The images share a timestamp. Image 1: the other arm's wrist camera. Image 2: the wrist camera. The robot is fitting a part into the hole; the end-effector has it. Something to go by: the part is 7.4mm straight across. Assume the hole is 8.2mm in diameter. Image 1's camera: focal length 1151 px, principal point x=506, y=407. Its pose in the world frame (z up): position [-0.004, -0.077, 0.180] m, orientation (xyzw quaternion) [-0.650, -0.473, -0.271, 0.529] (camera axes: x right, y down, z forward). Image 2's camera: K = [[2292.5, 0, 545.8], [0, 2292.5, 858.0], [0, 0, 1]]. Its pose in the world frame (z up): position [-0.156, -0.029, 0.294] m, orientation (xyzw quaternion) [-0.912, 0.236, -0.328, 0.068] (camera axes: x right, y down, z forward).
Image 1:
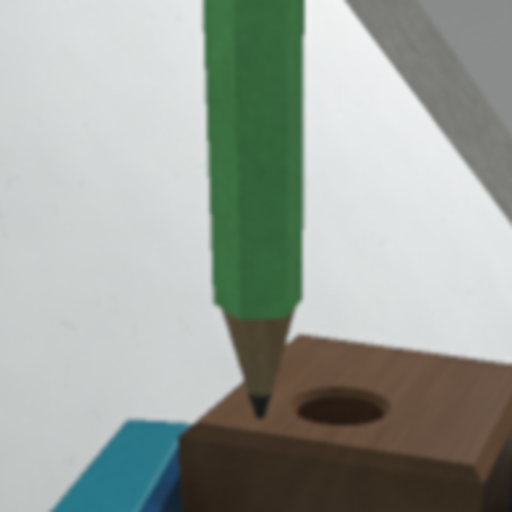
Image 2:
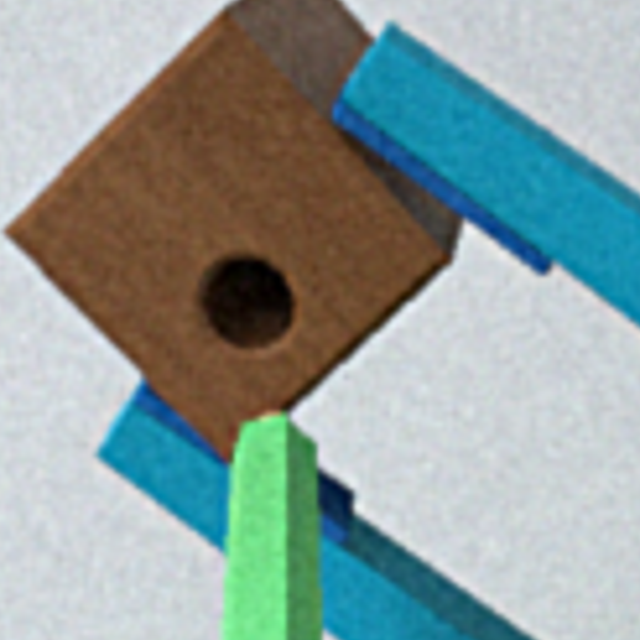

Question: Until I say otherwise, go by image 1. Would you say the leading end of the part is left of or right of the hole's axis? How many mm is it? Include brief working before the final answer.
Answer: Leading end at x=260, y=417, hole at x=340, y=405
Gap along the axis ≈ 1.3 mm
Pushed straight in, it lands at x=260, y=431
Its miss has a component of 79.8 px left
Scale that way ≈ 11.1 px/mm
Offset = 79.8 / 11.1 = 7.2 mm
Final answer: left, 7.2 mm
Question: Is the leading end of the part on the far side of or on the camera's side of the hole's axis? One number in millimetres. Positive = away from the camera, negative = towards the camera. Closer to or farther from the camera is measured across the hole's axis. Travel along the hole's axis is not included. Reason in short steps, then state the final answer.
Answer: Image 1: leading end at x=260, y=417, hole at x=340, y=405
Image 2: leading end at x=275, y=412, hole at x=248, y=306
Let g be the gap along the axis, d the offset away from image 1's camera, and s the offset to the right in image 1
s ≈ -7.2 mm
In image 1 it looks -1.2 mm out along the axis: 0.92 g + 0.38 d + 0.01 s = -1.2
In image 2 it looks 7.0 mm across the axis (right is positive): -0.99 d - 0.12 s = 7.0
Solving: g = 1.3 mm, d = -6.2 mm
Final answer: -6.2
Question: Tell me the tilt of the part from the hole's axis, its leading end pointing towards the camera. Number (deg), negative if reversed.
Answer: -7
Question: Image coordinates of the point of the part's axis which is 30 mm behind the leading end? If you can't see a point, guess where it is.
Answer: x=255, y=74
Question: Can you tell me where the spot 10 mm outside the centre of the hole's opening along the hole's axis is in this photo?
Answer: x=343, y=304
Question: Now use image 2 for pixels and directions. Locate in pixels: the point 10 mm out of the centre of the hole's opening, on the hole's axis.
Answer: x=232, y=330
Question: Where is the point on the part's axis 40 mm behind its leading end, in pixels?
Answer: x=272, y=580
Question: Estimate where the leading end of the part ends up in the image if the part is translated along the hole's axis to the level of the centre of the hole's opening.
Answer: x=276, y=409
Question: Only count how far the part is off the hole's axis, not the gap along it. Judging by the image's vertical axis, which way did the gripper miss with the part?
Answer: Down
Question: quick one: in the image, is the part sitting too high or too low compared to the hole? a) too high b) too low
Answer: b
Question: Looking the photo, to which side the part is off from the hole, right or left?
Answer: Right
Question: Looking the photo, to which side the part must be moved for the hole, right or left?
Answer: Left
